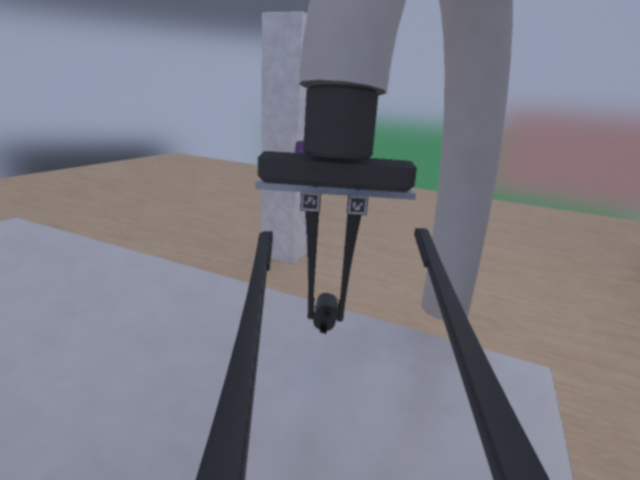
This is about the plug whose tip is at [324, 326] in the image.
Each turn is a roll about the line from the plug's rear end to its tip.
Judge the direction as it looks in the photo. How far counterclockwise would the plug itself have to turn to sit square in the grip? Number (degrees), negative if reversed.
11
